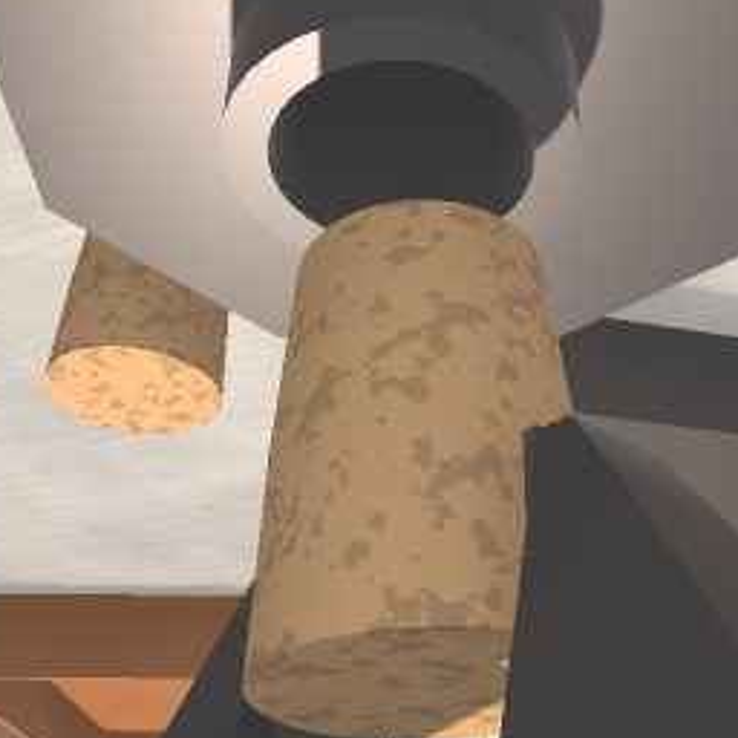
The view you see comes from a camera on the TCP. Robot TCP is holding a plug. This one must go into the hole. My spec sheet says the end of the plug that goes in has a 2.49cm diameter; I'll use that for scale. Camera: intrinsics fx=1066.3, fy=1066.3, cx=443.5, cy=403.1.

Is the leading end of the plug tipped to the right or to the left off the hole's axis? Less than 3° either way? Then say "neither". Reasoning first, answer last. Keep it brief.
Leading end at (421, 285)
30 mm back along its center line: (428, 602)
If it were straight, that would be at (416, 607)
The difference has a component of 12.1 px to the right
At about 13.35 px/mm, that's 12.1 / 13.35 = 0.9 mm
Its rear end leans asin(0.9 / 30) = 2° that way, so its leading end points to the left
So: neither
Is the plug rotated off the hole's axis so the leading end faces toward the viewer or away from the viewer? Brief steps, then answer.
Leading end at (421, 285)
30 mm back along its center line: (428, 602)
If it were straight, that would be at (416, 607)
The difference has a component of 5.4 px toward the viewer
At about 4.52 px/mm, that's 5.4 / 4.52 = 1.2 mm
Its rear end leans asin(1.2 / 30) = 2° that way, so its leading end points away from the viewer
So: away
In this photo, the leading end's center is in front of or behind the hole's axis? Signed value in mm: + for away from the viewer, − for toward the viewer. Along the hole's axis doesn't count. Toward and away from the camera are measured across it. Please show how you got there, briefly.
Leading end at (421, 285), hole at (401, 163)
Gap along the axis ≈ 13.7 mm
Pushed straight in, it lands at (423, 169)
Its miss has a component of 5.2 px away from the viewer
Scale that way ≈ 7.25 px/mm
Offset = 5.2 / 7.25 = 0.7 mm
So: 0.7
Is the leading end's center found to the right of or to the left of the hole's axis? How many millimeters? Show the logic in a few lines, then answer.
Leading end at (421, 285), hole at (401, 163)
Gap along the axis ≈ 13.7 mm
Pushed straight in, it lands at (423, 169)
Its miss has a component of 21.5 px to the right
Scale that way ≈ 10.47 px/mm
Offset = 21.5 / 10.47 = 2.1 mm
So: right, 2.1 mm
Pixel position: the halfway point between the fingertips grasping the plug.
(443, 507)
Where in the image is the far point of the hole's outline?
(400, 247)
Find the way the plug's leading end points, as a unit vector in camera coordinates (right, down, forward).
[-0.03, -0.84, 0.53]
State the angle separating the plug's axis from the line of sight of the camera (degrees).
51°
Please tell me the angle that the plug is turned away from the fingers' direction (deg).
3°
